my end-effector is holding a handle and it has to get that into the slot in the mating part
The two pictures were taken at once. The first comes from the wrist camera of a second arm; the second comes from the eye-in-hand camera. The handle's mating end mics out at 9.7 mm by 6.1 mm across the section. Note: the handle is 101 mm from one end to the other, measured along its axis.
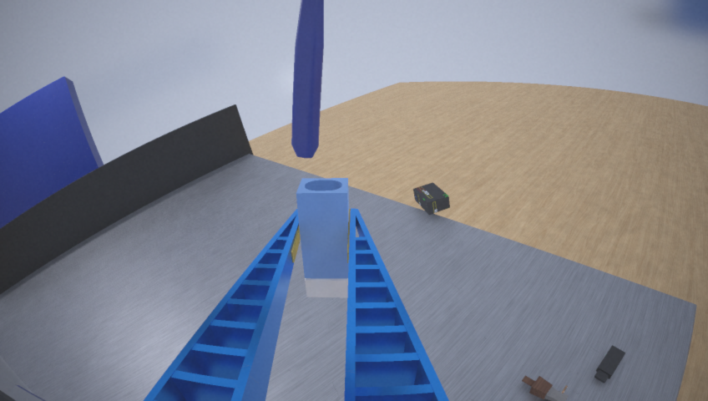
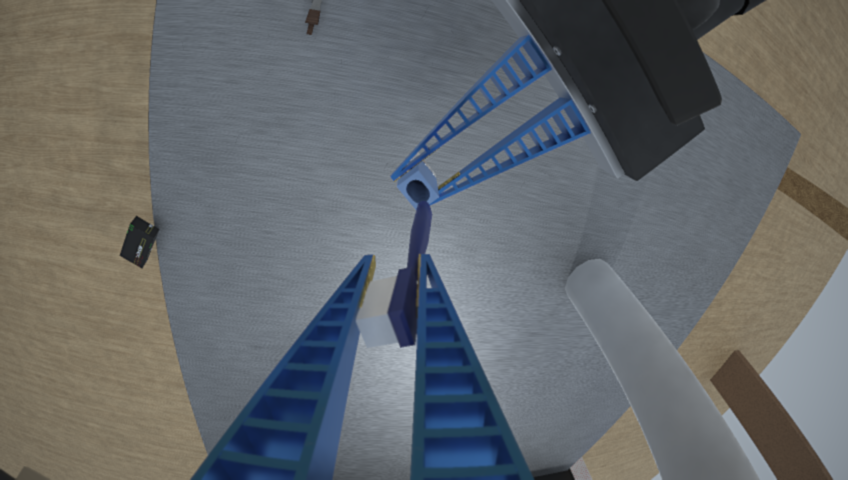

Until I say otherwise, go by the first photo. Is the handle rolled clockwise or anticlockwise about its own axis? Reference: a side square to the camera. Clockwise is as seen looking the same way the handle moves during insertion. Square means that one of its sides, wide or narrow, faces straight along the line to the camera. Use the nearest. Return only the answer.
Clockwise

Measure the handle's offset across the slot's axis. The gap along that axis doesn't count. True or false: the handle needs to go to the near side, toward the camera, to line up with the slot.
True

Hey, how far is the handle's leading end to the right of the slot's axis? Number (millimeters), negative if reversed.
-5.9

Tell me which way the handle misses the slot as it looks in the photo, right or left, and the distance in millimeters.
Left, 5.9 millimeters

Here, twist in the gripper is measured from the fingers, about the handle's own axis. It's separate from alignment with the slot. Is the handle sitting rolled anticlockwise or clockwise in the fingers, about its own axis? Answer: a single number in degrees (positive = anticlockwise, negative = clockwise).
14

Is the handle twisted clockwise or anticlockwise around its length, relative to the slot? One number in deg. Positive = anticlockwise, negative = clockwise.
-22

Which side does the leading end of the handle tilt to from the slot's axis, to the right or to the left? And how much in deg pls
5 deg left

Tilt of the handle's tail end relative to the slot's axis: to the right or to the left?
Right
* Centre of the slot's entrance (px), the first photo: [323, 185]
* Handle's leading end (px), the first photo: [304, 156]
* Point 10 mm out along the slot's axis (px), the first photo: [322, 158]
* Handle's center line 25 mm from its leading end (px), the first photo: [307, 83]
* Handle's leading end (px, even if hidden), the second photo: [425, 208]
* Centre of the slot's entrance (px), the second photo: [418, 191]
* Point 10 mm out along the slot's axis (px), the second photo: [418, 198]
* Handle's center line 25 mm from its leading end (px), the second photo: [421, 226]
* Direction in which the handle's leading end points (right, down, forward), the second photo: [0.06, -0.37, 0.93]
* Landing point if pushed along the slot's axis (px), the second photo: [424, 201]
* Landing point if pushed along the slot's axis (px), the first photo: [306, 185]
